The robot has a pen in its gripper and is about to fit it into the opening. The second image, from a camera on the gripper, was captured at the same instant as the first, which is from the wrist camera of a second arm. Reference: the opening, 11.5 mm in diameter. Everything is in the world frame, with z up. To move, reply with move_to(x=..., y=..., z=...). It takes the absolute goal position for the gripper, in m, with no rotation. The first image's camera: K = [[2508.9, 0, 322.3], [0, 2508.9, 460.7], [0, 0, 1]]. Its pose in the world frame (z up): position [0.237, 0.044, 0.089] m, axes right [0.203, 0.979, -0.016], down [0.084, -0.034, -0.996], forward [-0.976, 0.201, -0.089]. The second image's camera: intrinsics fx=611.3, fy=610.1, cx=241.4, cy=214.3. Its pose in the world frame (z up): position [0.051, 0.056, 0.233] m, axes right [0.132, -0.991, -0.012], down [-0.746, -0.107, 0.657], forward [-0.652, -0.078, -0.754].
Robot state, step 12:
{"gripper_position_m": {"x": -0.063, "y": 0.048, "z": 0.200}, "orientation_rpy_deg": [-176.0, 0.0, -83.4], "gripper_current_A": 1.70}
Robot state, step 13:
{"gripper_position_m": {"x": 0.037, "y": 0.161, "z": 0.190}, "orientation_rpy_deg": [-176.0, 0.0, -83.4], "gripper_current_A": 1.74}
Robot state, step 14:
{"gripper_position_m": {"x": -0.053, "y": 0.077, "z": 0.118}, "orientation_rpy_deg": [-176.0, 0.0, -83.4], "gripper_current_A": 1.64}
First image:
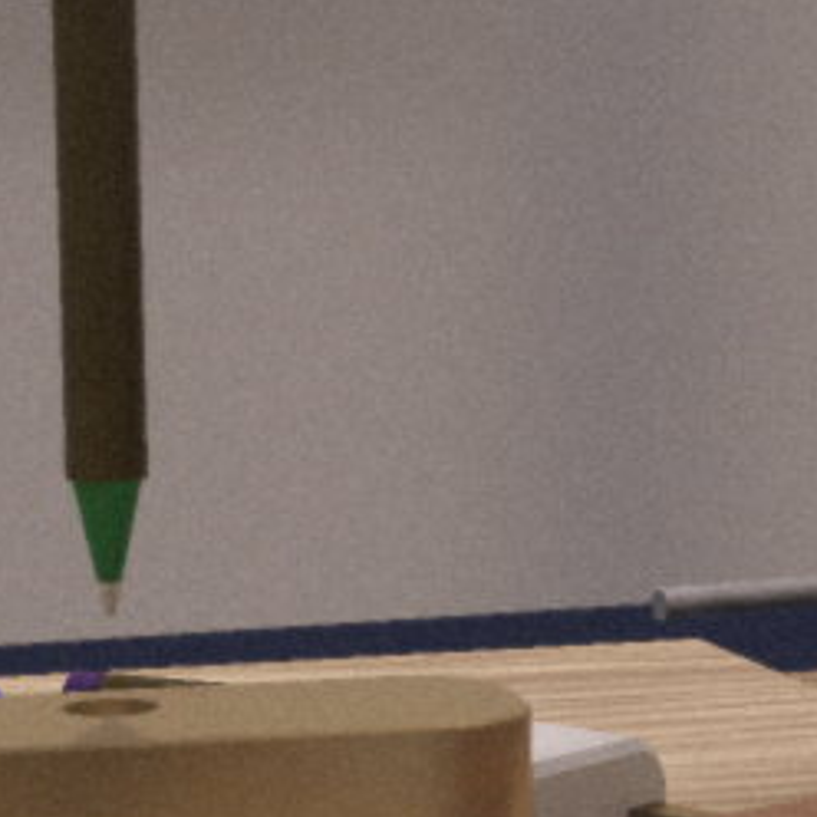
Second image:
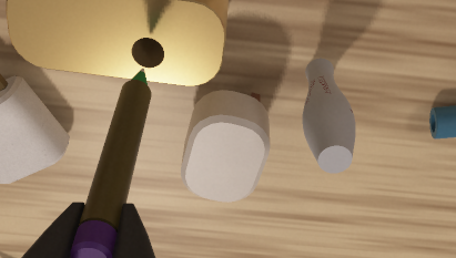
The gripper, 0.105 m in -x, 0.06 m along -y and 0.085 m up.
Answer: move_to(x=-0.158, y=0.017, z=0.203)
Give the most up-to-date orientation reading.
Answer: [-176.0, 0.0, -83.4]
